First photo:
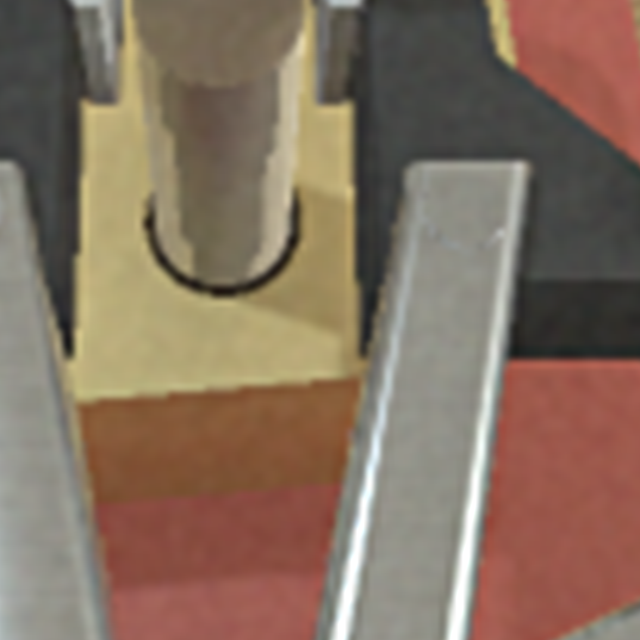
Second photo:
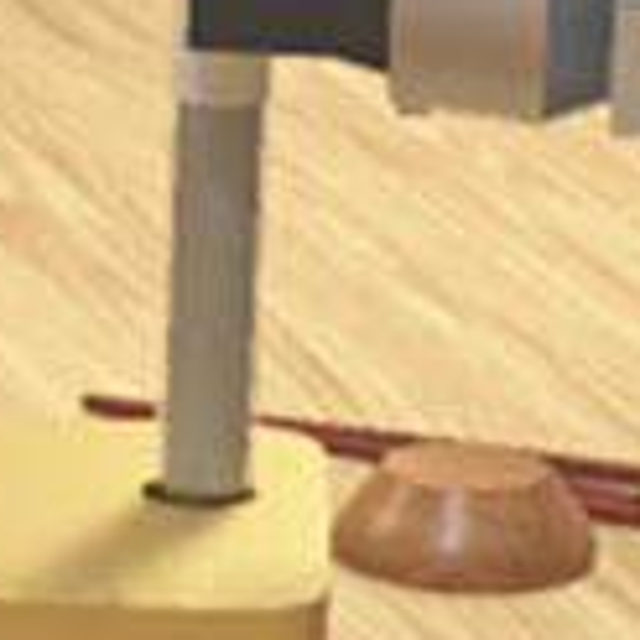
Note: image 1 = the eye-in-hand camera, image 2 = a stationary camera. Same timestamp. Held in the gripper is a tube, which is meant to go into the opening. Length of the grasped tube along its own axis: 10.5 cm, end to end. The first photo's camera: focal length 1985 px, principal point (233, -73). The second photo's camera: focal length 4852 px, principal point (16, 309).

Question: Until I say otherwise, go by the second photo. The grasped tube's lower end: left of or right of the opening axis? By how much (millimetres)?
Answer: 1 mm right
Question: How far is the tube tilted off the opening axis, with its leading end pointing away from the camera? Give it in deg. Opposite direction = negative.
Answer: 0
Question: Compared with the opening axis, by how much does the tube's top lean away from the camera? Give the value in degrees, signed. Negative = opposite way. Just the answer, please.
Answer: 0
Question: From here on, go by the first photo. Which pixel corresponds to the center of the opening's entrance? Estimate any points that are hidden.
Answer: (223, 220)
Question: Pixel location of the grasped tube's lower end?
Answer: (222, 223)
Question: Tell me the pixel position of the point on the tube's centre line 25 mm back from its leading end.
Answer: (221, 132)
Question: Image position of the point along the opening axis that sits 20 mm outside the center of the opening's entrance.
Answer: (222, 150)
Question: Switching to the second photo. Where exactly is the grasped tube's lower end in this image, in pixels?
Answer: (204, 484)
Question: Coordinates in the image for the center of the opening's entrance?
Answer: (199, 491)
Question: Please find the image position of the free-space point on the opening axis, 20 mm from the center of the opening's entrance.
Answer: (205, 343)
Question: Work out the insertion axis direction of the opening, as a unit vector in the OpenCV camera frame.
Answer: [-0.03, 0.97, 0.26]
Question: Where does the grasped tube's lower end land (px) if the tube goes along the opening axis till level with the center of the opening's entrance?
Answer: (204, 492)
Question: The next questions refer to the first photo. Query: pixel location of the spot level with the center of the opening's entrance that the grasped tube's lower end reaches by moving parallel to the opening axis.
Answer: (222, 227)
